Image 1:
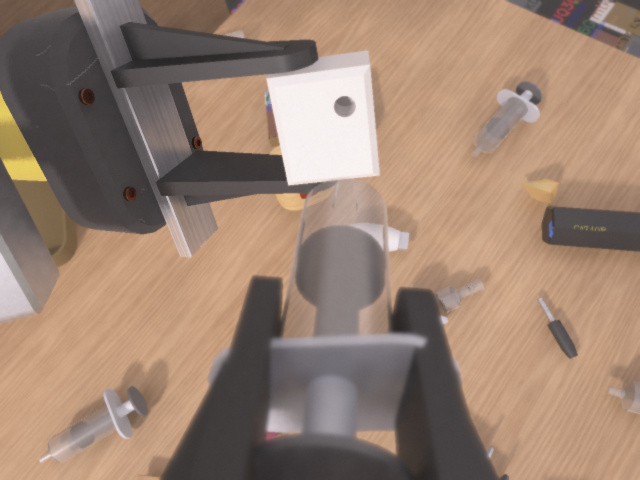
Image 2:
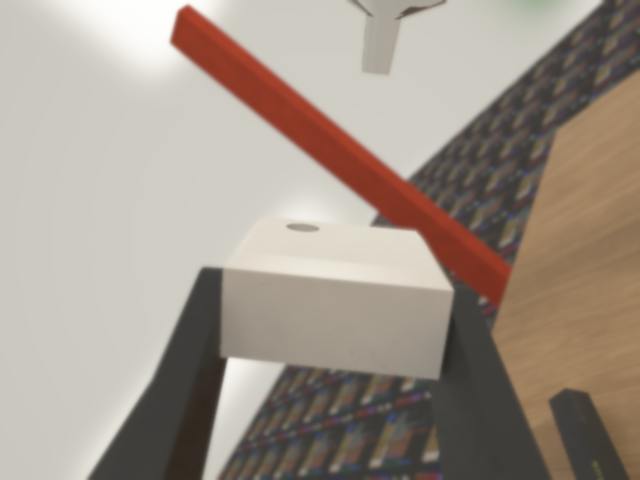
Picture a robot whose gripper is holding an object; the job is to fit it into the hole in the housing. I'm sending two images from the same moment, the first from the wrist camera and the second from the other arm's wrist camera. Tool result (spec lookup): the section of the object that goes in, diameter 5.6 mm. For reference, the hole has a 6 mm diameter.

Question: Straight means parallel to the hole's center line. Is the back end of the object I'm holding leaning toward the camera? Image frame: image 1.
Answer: No.
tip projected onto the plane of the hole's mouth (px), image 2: [356, 233]
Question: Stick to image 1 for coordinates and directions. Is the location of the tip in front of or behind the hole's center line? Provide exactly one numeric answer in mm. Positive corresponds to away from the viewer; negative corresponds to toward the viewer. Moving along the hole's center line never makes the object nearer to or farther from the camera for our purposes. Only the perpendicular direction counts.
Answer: 10
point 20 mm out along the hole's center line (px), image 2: [312, 112]
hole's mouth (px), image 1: [344, 106]
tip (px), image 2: [375, 73]
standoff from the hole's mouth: 27 mm
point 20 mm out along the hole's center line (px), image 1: [344, 136]
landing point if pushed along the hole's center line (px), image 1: [346, 139]
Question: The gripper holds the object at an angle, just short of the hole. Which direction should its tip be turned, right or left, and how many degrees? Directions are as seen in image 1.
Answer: Left, 2 degrees
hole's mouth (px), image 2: [303, 227]
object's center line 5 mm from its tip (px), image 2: [379, 41]
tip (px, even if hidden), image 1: [346, 186]
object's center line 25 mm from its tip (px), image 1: [341, 252]
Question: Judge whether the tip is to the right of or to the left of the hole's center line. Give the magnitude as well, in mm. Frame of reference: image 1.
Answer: 0 mm
